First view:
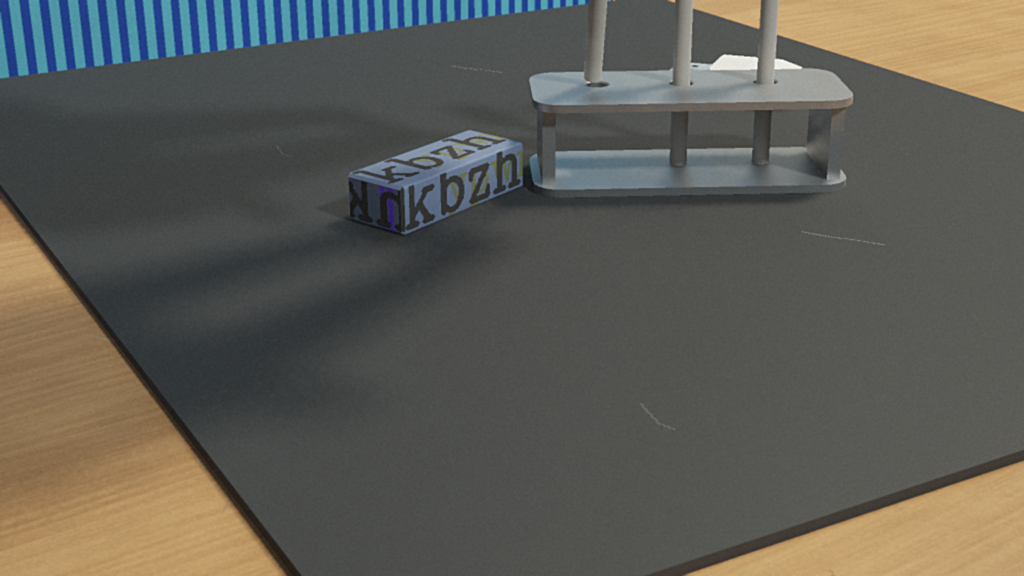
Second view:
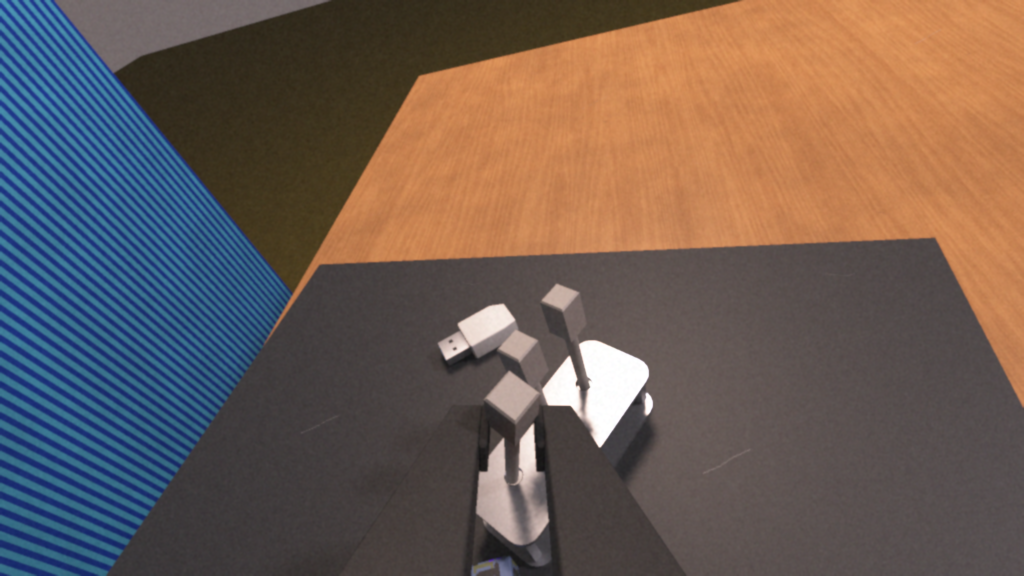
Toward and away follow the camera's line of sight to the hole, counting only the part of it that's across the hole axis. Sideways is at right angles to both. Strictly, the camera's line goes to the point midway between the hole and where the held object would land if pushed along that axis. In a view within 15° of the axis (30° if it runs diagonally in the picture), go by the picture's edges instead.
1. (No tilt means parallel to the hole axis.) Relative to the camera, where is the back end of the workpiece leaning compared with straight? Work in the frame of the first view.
Toward the camera
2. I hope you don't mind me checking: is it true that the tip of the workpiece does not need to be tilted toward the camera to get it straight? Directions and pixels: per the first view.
No
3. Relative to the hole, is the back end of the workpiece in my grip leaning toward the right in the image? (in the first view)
Yes
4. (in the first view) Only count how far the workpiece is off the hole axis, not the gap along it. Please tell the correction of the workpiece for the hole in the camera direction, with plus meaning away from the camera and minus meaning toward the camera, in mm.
+1 mm
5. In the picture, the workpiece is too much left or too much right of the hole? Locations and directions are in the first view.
Too much left
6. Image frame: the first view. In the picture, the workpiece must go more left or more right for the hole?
More right
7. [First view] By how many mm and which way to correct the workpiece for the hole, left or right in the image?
1 mm right
